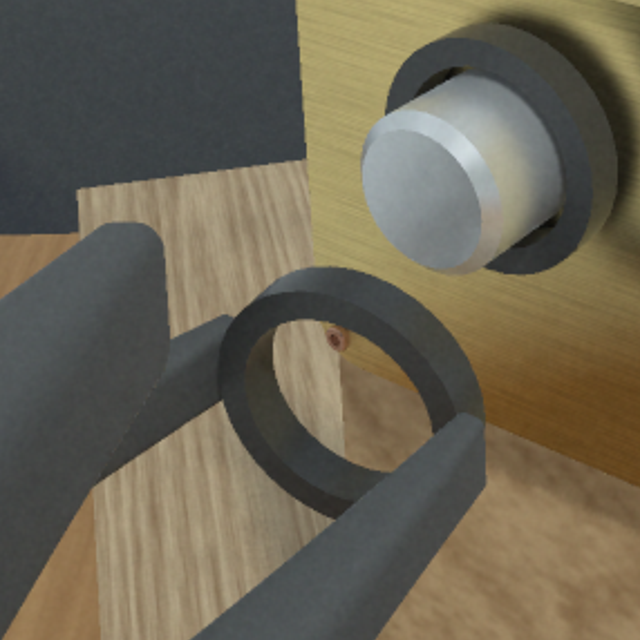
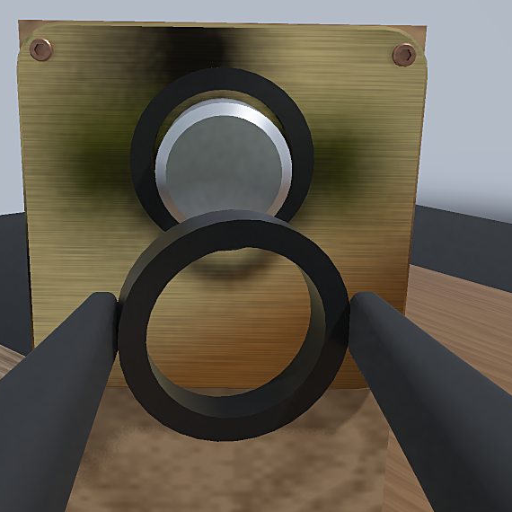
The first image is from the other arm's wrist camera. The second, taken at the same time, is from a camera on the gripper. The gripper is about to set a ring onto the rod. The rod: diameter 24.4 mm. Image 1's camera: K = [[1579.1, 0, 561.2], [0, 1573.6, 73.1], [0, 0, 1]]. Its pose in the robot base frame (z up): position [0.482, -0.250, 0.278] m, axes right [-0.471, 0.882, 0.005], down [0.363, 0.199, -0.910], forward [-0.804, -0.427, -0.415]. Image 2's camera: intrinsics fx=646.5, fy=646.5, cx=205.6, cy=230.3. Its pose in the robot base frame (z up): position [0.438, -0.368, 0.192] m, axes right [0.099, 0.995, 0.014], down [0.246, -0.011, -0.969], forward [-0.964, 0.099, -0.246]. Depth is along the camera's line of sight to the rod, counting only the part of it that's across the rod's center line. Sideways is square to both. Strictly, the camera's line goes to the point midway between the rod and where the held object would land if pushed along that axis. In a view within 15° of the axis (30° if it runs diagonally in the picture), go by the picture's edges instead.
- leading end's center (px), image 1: (362,384)
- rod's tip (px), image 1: (420,200)
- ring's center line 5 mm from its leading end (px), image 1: (343,405)
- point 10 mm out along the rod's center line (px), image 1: (372,231)
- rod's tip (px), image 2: (223,174)
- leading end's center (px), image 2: (228,318)
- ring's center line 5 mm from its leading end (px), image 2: (235,330)
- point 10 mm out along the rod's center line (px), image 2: (225,184)
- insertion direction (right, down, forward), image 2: [0.00, -0.25, 0.97]
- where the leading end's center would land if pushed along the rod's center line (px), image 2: (225,289)
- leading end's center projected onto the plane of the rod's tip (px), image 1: (429,334)
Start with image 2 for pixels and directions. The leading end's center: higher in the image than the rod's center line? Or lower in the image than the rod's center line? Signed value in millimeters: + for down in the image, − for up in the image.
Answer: 21.2
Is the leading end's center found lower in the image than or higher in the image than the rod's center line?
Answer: lower
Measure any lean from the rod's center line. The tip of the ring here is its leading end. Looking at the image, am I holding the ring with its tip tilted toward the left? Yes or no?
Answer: Yes
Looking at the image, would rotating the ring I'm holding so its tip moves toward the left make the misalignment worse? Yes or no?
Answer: Yes
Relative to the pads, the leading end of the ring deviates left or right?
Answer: left
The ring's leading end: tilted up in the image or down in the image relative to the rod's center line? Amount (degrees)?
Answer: up, 1°
